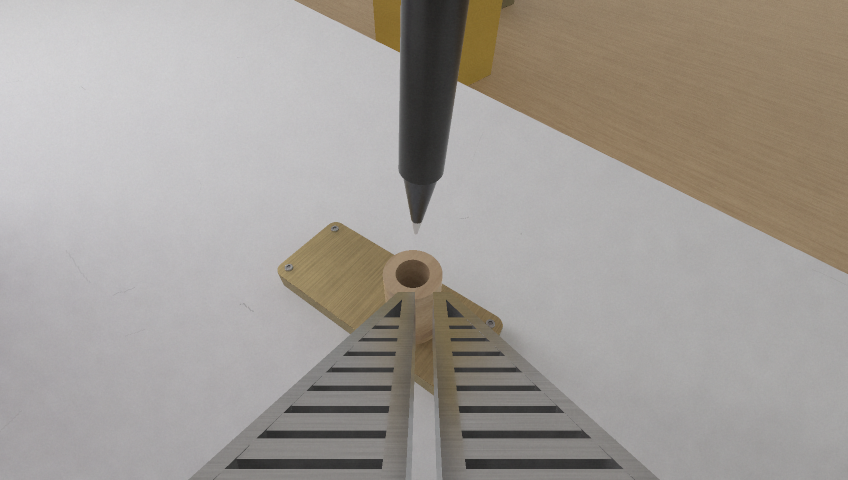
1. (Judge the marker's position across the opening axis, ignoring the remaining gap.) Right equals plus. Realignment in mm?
-1 mm

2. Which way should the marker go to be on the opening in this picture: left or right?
left

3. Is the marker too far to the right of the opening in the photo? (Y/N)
Y

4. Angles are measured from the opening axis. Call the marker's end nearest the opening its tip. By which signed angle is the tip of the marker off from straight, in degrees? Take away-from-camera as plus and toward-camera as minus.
+4°

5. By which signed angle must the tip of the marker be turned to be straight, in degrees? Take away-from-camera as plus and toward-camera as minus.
-4°

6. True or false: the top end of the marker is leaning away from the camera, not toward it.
False

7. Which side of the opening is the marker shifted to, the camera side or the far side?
The far side, 2 mm.

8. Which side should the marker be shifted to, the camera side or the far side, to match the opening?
The camera side, 2 mm.

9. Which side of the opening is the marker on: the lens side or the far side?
the far side

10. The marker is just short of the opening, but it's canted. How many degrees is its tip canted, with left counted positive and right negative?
+3°
